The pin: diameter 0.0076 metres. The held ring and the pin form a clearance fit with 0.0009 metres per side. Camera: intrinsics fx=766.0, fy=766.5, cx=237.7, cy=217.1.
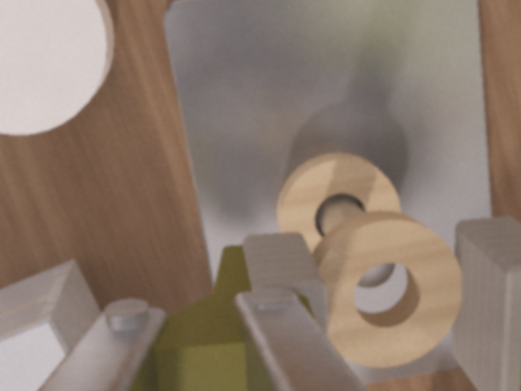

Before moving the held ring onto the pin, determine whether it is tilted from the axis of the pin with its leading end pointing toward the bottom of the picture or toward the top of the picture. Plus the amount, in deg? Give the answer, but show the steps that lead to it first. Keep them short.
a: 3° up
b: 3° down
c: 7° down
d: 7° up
Leading end at [375, 281]
10 mm back along its center line: [397, 306]
If it were straight, that would be at [393, 309]
The difference has a component of 3.5 px toward the top of the picture
At about 6.99 px/mm, that's 3.5 / 6.99 = 0.5 mm
Its back end leans asin(0.5 / 10) = 3° that way, so its leading end points toward the bottom of the picture
Answer: b
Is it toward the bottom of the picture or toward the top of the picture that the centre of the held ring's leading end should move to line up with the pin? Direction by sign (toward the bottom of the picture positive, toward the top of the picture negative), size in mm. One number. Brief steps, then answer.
Leading end at [375, 281], pin at [370, 264]
Gap along the axis ≈ 2.9 mm
Pushed straight on, it lands at [370, 274]
Its miss has a component of 10.4 px toward the bottom of the picture
Scale that way ≈ 6.34 px/mm
Offset = 10.4 / 6.34 = 1.6 mm
Answer: -1.6
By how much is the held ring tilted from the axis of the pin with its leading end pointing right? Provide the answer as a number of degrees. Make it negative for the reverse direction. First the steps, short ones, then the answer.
Leading end at [375, 281]
10 mm back along its center line: [397, 306]
If it were straight, that would be at [393, 309]
The difference has a component of 3.8 px right
At about 7.45 px/mm, that's 3.8 / 7.45 = 0.5 mm
Its back end leans asin(0.5 / 10) = 3° that way, so its leading end points left
Answer: -3
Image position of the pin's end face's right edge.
[395, 263]
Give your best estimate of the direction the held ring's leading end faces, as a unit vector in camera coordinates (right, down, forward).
[-0.11, -0.24, 0.96]
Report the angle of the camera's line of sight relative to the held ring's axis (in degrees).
25
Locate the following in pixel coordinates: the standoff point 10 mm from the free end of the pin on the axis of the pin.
[386, 290]
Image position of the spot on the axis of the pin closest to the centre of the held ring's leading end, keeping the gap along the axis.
[374, 271]
